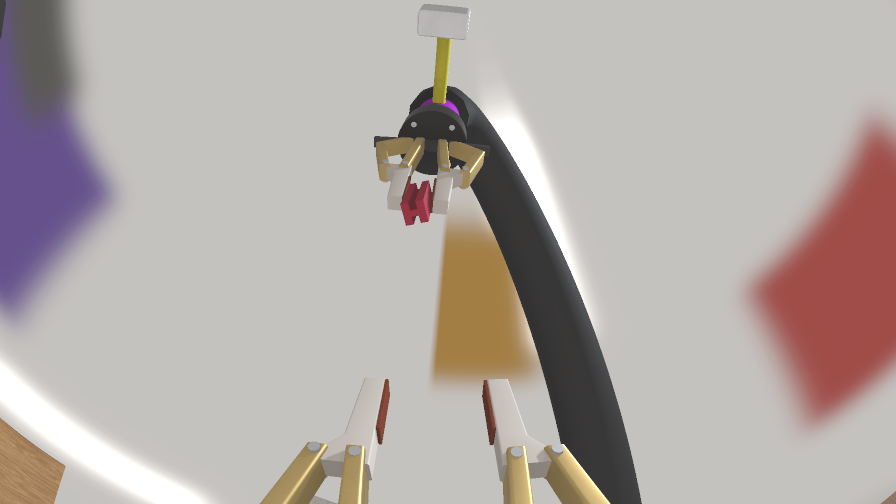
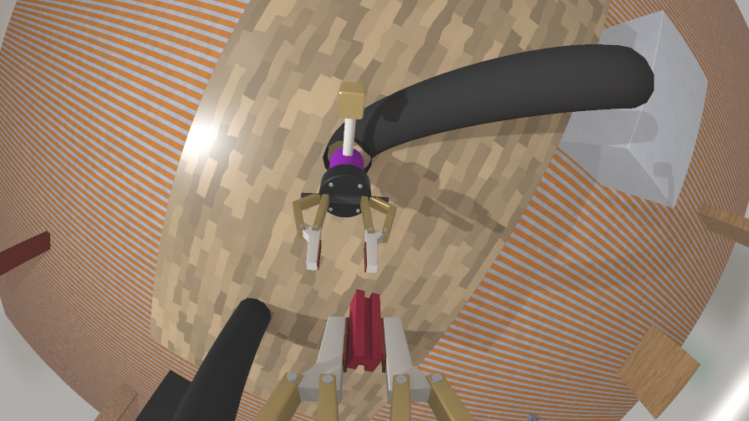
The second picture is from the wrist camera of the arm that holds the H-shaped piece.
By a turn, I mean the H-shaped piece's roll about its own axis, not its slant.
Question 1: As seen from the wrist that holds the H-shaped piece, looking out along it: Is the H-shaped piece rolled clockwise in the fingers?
yes
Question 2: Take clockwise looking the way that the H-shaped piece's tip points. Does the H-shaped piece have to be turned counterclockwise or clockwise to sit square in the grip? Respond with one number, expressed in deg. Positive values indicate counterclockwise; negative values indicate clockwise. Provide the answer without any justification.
+17
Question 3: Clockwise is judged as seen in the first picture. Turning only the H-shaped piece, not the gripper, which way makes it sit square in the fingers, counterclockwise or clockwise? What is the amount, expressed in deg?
17° clockwise
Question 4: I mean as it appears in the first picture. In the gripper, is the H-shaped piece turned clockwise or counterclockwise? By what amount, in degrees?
17° counterclockwise
